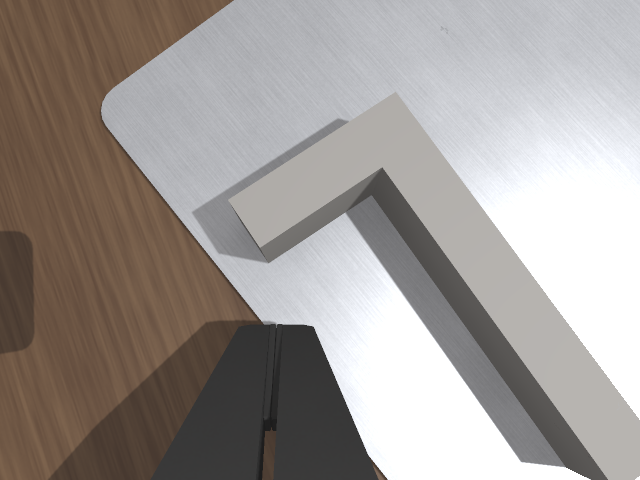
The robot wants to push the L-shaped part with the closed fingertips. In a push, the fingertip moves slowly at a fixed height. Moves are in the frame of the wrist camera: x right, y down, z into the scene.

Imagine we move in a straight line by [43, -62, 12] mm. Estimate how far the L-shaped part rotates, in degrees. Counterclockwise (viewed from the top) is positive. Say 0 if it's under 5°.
-26

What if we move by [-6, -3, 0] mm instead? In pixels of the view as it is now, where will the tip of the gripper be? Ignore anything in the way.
[253, 318]

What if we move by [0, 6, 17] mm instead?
[281, 340]
